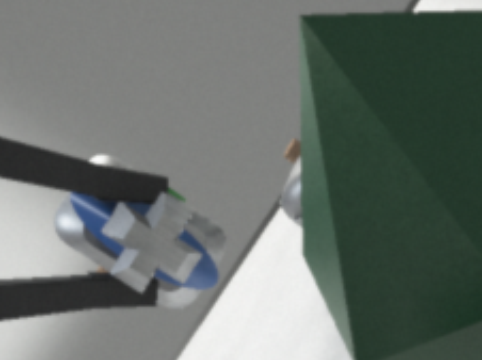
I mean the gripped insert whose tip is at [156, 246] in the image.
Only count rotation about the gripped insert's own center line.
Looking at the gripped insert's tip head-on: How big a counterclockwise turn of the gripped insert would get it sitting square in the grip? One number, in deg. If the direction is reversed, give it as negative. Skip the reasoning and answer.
+28
